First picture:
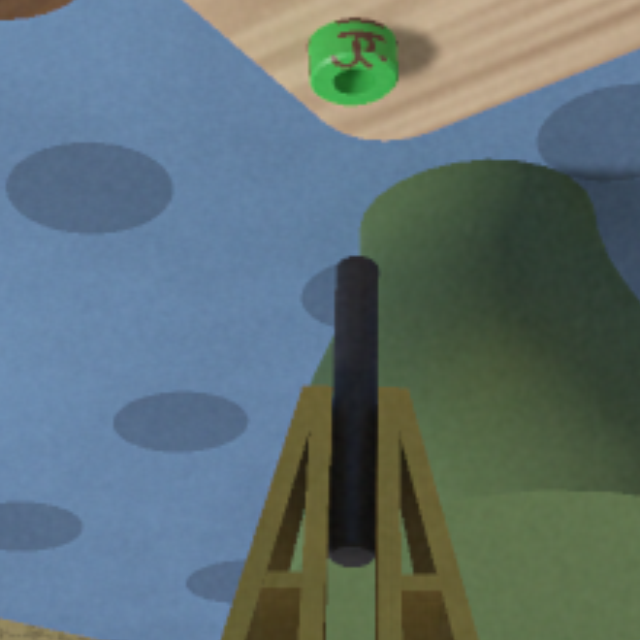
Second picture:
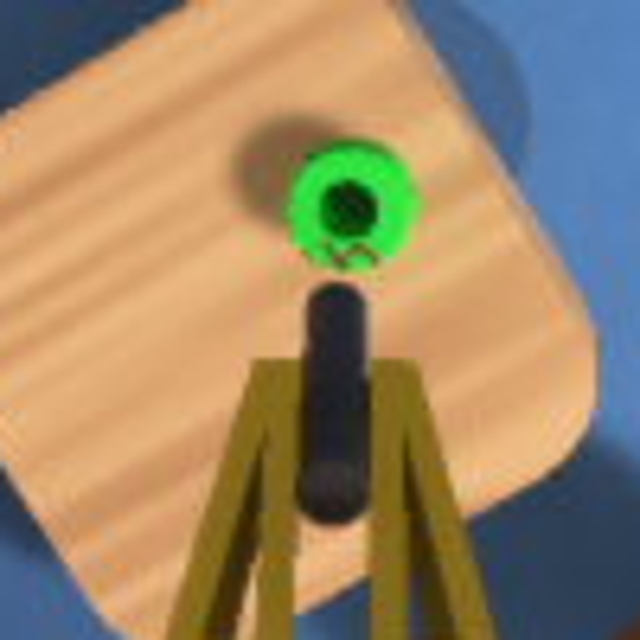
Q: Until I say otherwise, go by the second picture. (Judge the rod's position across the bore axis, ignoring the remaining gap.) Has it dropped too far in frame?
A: Yes
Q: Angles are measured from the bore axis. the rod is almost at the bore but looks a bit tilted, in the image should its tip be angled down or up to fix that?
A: its tip should be angled down.
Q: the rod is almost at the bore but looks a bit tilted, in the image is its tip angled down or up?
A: its tip is angled up.
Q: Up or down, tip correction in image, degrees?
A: Down 7°
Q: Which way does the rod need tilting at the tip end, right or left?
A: Right
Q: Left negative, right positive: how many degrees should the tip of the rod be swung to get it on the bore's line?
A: 4°
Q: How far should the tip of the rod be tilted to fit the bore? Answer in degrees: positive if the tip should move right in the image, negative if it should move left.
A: +4°
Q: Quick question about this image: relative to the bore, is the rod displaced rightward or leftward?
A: It's displaced rightward.
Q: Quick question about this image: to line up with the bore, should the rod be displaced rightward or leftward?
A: It should be displaced leftward.
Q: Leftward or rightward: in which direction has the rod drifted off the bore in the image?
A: Rightward
